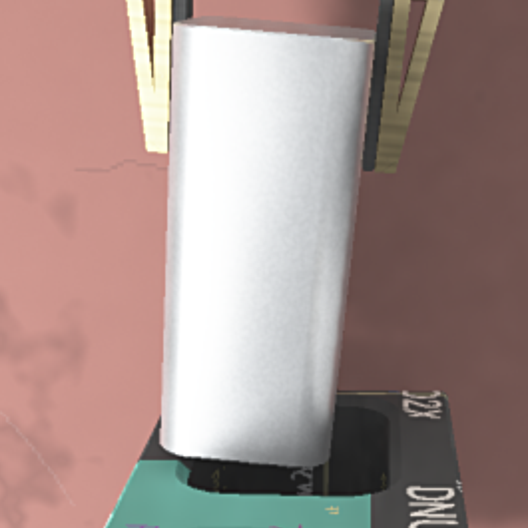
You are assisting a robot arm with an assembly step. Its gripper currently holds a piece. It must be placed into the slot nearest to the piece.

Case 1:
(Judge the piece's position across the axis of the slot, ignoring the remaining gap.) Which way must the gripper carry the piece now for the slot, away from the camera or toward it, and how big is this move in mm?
Toward the camera, 5.9 mm.
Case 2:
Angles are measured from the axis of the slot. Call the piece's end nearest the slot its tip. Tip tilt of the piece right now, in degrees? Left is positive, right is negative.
+5°
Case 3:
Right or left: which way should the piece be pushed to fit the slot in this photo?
It should be pushed to the right.
